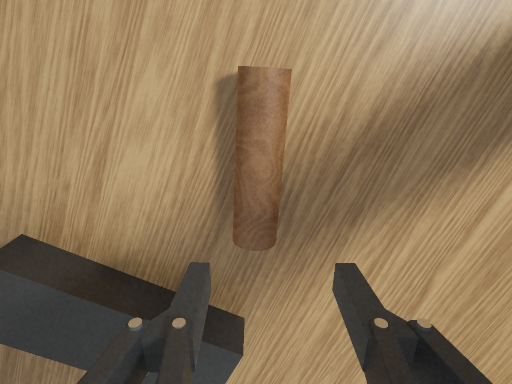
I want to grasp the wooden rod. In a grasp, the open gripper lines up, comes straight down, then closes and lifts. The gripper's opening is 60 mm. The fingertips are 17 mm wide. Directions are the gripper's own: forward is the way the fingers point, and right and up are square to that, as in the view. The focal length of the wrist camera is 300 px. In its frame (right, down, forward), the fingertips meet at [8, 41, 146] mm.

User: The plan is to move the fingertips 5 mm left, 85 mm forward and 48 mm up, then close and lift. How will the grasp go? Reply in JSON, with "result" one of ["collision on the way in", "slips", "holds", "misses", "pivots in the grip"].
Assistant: {"result": "holds"}

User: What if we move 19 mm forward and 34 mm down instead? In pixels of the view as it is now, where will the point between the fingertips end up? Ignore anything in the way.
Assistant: [268, 304]

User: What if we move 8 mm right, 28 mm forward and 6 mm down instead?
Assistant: [283, 255]

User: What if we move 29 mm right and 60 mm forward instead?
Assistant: [310, 221]

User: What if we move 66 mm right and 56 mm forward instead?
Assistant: [366, 225]

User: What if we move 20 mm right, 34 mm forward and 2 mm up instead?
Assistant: [303, 238]

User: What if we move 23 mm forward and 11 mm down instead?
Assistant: [269, 267]

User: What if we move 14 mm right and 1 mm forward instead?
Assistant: [301, 276]

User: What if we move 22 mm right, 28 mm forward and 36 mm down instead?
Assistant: [302, 297]
